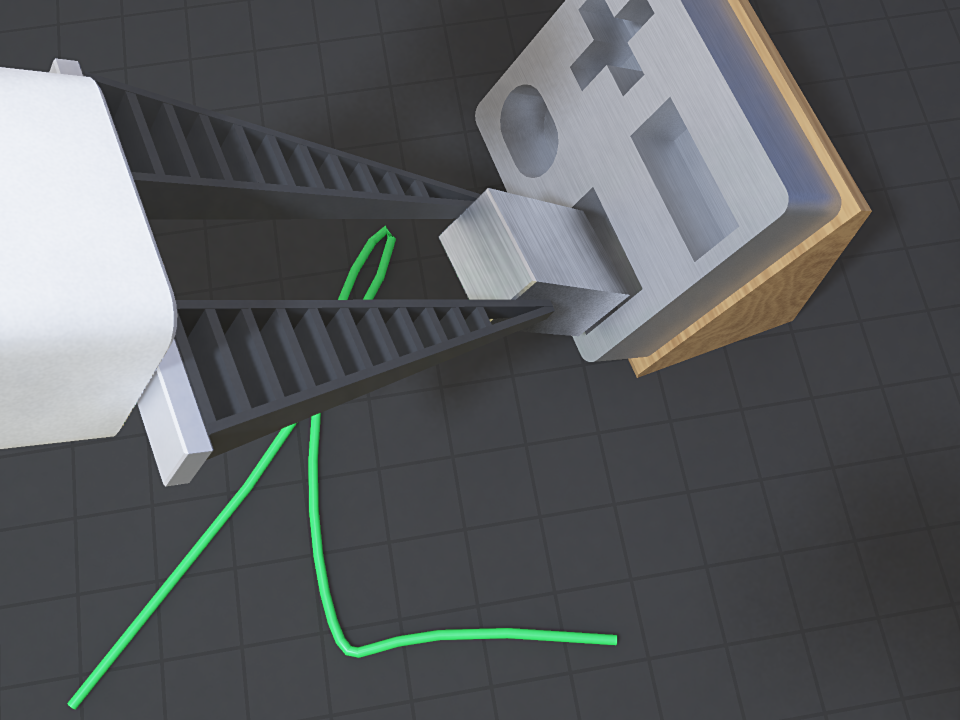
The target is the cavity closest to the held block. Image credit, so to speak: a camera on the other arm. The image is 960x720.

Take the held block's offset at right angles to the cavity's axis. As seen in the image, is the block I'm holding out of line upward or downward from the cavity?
downward
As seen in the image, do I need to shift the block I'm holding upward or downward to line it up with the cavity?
upward
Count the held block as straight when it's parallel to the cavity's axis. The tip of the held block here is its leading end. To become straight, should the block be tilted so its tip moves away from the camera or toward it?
It should be tilted so its tip moves toward the camera.
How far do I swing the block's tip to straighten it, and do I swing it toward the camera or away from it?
9°, toward the camera
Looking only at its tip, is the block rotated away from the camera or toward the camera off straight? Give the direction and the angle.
Away from the camera, 9°
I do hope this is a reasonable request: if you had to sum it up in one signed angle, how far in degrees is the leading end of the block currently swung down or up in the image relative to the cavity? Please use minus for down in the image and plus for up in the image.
-6°
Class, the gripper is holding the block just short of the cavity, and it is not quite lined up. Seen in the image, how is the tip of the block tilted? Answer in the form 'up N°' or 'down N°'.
down 6°
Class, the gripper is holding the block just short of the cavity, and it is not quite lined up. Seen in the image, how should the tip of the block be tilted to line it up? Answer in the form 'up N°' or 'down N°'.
up 6°
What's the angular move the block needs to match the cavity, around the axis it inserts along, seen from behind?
4 degrees clockwise
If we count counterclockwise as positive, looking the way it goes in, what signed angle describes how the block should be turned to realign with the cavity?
-4°
